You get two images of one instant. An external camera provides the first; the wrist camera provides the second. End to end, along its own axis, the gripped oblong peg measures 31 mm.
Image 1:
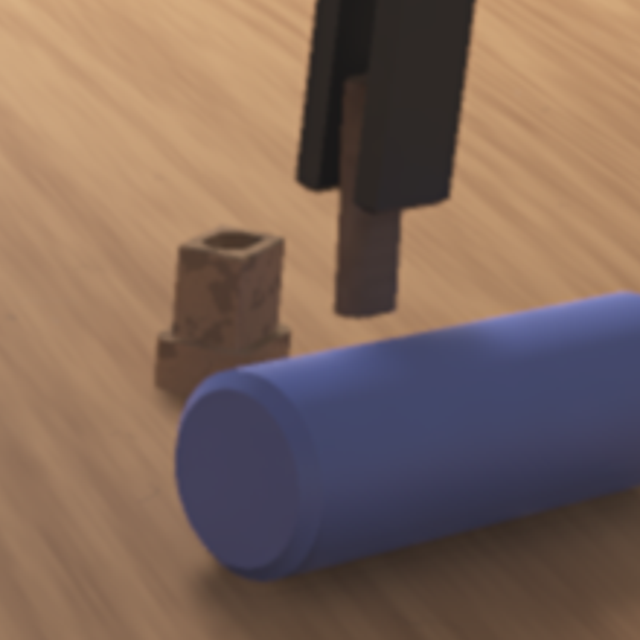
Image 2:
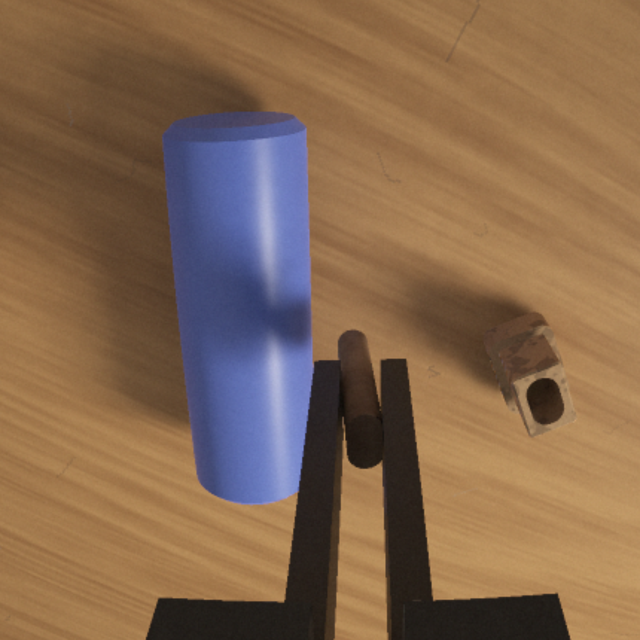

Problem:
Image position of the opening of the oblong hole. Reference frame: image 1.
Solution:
[232, 240]
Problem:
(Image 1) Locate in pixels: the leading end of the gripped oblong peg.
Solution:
[365, 311]
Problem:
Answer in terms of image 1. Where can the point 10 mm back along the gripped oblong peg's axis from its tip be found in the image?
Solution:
[369, 237]
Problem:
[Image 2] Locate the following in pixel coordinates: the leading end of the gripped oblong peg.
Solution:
[353, 353]
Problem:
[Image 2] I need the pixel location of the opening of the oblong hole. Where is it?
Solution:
[545, 401]
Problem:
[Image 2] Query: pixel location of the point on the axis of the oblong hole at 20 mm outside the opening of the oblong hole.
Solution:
[572, 457]
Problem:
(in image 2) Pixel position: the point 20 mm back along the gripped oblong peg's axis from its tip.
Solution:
[360, 405]
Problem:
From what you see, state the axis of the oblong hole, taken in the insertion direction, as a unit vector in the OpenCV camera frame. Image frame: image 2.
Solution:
[0.03, -0.39, 0.92]
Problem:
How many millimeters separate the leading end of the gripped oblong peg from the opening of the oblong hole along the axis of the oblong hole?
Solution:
1.9 mm
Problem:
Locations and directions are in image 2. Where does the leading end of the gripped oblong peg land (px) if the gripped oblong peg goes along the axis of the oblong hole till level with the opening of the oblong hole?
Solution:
[352, 349]
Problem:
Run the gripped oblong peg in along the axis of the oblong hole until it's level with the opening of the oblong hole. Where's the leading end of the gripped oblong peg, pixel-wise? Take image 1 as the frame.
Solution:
[363, 324]
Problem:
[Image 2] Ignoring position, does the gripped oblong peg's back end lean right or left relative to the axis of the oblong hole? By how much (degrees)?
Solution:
3 degrees right
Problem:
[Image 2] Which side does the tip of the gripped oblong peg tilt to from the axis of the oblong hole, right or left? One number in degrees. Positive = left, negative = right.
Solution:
3
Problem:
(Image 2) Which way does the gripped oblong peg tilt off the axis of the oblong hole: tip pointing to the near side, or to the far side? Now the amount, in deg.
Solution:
0 degrees
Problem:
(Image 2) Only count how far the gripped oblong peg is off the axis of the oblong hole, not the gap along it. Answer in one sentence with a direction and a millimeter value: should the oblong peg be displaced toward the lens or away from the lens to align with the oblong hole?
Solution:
It should be displaced 23.5 mm away from the lens.
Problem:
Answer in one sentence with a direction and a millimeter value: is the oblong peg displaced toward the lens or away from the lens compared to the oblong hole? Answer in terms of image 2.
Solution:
It is displaced 23.5 mm toward the lens.
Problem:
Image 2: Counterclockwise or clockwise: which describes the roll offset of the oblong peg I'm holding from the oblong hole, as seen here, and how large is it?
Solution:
Clockwise, 21°.
